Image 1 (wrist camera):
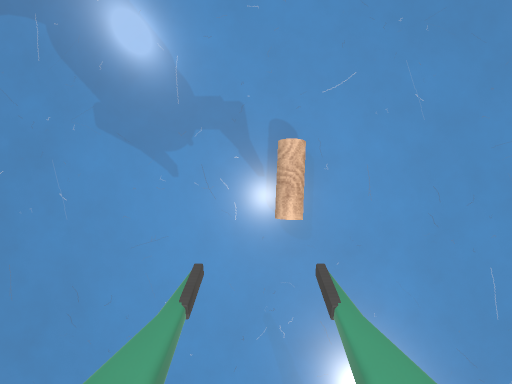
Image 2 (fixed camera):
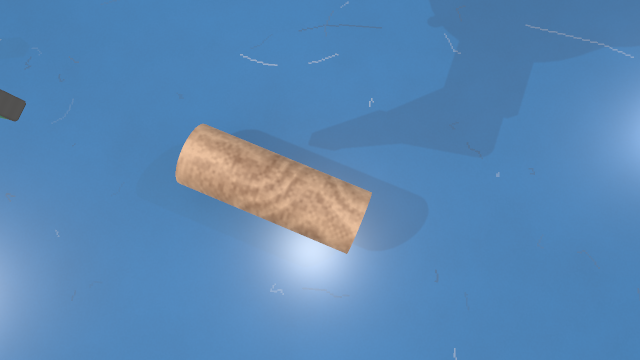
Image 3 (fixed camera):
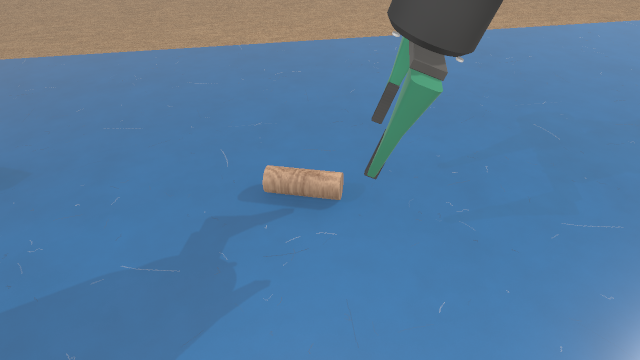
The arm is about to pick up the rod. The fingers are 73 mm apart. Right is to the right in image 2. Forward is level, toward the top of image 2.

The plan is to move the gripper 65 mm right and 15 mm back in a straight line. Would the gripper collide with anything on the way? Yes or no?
No
